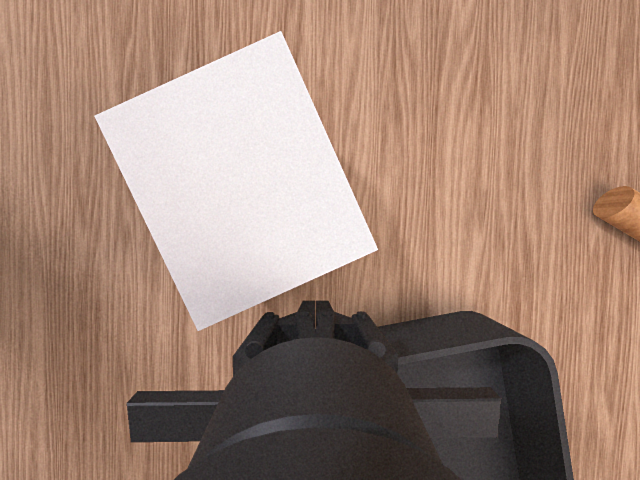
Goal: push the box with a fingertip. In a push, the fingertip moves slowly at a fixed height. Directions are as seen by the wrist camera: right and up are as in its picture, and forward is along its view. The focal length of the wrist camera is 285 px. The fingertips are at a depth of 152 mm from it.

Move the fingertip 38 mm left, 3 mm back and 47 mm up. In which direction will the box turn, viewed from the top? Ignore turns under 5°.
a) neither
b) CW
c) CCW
b

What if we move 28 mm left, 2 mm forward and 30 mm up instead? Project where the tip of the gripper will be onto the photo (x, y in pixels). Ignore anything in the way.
[262, 262]

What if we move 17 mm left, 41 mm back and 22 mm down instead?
[269, 405]

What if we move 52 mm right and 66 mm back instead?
[484, 380]

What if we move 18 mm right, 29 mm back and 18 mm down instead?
[356, 380]
